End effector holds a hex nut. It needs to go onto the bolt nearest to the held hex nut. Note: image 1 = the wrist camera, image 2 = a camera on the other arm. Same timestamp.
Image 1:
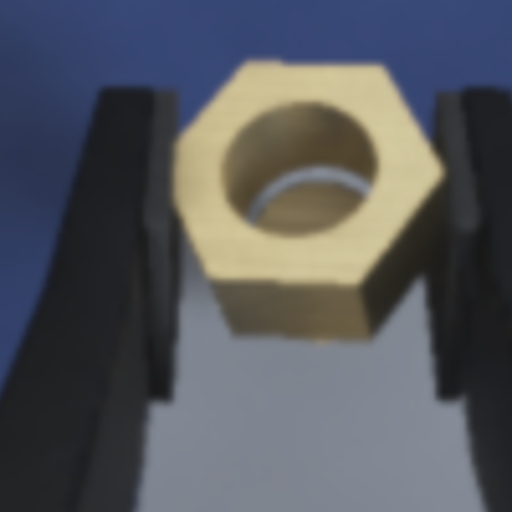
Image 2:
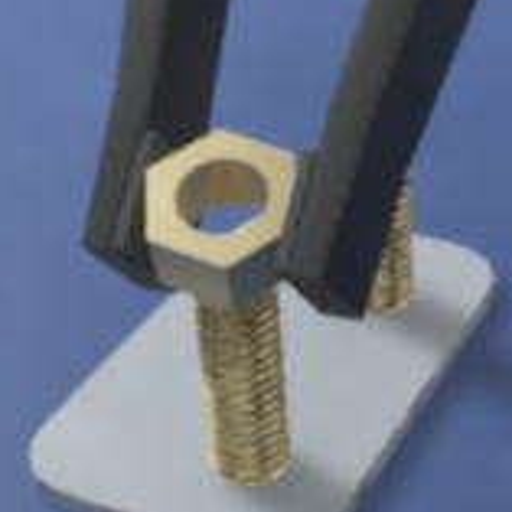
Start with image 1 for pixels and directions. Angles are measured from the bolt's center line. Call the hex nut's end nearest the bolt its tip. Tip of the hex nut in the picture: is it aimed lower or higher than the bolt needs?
lower
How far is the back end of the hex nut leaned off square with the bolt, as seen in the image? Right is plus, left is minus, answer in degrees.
-7°
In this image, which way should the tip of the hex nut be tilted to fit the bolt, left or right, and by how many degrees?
Left, 7 degrees
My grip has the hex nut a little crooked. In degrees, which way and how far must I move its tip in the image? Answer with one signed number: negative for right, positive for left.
7°
